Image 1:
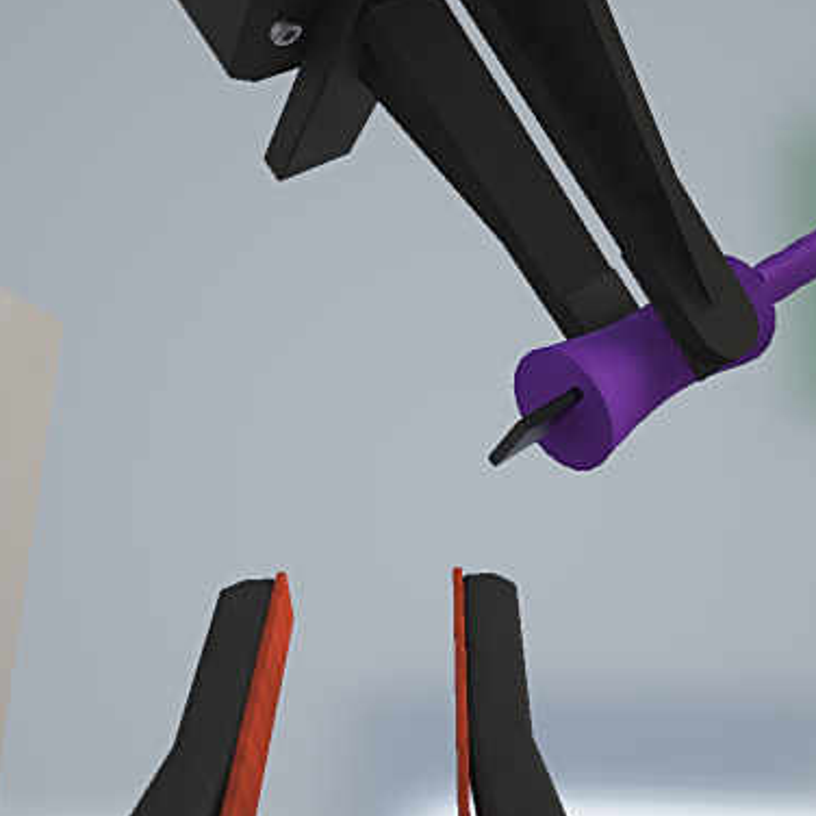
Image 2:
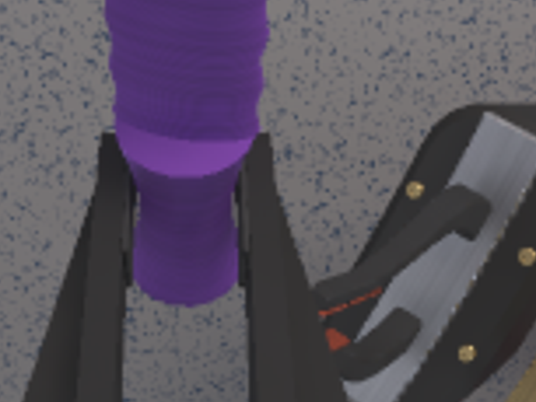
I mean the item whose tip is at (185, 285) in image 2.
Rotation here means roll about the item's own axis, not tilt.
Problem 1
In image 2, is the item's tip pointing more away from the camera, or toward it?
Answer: Away
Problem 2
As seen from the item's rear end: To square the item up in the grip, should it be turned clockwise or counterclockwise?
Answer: Counterclockwise
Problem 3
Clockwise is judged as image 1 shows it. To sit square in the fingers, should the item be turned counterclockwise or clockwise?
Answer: Clockwise
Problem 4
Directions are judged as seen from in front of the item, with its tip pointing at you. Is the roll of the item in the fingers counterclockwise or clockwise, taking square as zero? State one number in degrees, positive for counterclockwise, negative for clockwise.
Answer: 11
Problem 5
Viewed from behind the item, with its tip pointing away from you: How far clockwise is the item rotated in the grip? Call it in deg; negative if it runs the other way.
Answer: 11
